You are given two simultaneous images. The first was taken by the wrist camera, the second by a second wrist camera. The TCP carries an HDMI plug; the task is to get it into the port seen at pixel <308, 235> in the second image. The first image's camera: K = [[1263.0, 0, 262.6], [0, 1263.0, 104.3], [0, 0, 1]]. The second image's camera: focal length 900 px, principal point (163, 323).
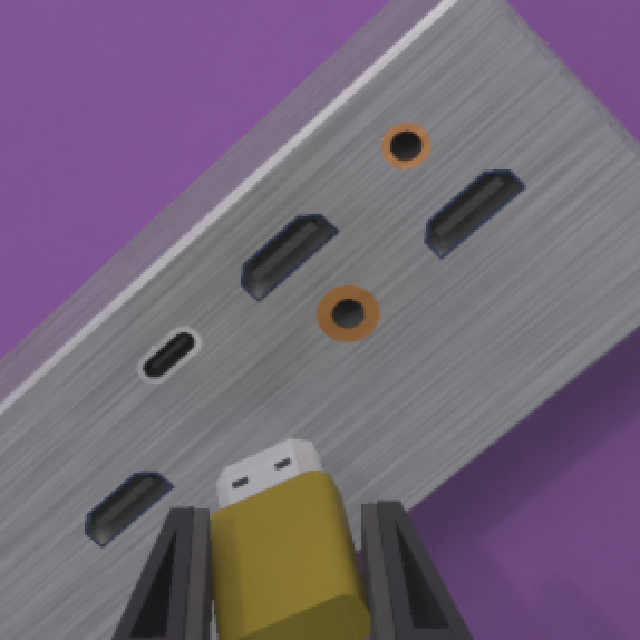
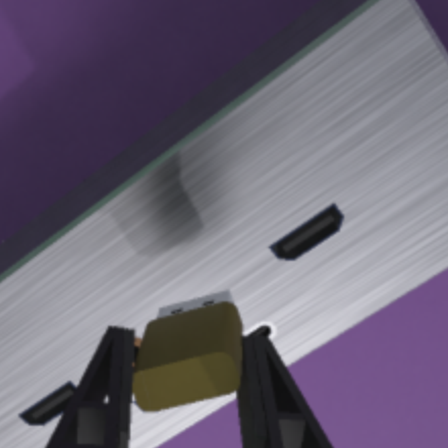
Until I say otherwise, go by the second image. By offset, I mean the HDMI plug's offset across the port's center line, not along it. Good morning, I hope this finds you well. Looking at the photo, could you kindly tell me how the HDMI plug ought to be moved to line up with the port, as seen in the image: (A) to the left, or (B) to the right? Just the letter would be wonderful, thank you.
B

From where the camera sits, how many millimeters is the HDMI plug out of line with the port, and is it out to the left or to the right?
23.3 mm, to the left

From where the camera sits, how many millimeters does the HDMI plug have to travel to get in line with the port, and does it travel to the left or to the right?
23.3 mm, to the right

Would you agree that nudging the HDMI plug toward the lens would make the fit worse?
No

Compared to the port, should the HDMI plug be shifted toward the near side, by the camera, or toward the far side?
Toward the near side, 6.3 mm.

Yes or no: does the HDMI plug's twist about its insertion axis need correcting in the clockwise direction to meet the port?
No

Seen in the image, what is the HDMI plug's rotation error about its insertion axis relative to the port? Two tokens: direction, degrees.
clockwise 20

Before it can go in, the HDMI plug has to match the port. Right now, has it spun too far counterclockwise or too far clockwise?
clockwise

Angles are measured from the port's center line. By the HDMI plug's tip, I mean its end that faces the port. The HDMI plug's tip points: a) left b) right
b

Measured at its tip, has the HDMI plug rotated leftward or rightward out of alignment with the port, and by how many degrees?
Rightward, 5°

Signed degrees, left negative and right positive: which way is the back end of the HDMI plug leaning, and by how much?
-5°

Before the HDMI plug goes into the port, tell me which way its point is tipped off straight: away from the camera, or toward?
Away
